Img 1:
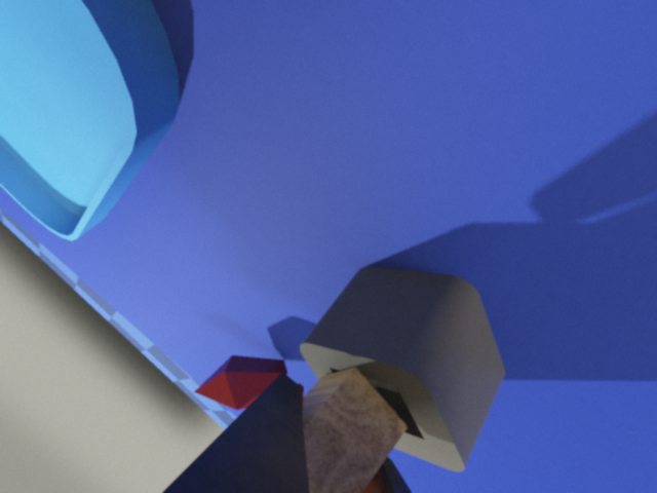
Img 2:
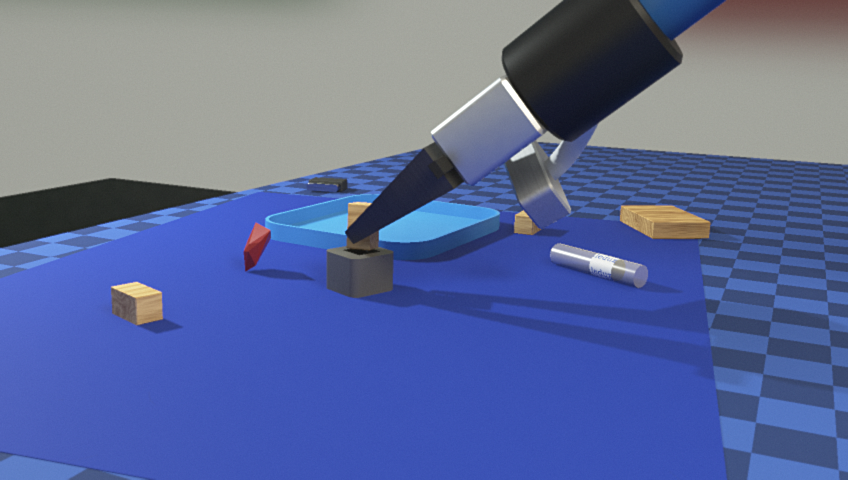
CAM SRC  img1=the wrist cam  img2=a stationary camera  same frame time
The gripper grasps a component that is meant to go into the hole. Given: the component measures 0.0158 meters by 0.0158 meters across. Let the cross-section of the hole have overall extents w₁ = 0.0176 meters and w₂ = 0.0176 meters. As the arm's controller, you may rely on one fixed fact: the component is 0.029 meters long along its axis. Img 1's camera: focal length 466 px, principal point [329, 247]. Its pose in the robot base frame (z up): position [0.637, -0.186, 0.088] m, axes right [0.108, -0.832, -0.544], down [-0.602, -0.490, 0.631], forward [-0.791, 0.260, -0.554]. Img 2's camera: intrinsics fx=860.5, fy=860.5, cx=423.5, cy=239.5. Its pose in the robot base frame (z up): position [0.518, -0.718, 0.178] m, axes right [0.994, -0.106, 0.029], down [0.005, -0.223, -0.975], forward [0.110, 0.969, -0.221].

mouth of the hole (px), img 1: [376, 402]
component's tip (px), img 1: [363, 398]
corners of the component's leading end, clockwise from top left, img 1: [325, 376], [357, 367], [405, 424], [368, 425]
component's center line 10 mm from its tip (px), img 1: [333, 435]
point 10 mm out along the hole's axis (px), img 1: [351, 443]
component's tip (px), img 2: [362, 248]
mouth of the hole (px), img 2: [361, 250]
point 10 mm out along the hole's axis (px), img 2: [361, 235]
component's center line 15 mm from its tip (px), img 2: [363, 224]
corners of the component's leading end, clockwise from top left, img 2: [347, 248], [356, 246], [377, 248], [369, 250]
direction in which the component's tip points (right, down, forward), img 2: [-0.05, 0.99, 0.11]
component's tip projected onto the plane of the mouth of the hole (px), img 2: [362, 249]
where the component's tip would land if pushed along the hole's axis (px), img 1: [365, 394]
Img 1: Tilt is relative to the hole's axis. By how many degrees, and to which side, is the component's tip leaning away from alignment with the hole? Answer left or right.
6 degrees, right
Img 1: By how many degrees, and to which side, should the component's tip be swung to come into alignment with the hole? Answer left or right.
6 degrees, left
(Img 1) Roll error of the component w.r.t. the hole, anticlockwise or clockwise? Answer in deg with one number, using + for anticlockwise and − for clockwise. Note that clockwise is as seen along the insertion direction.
30
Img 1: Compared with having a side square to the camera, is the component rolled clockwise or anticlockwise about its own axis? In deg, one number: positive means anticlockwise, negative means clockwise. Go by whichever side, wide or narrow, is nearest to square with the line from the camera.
-19
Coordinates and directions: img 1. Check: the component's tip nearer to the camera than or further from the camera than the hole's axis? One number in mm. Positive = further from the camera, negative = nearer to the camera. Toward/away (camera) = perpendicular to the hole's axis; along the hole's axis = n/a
-0.6
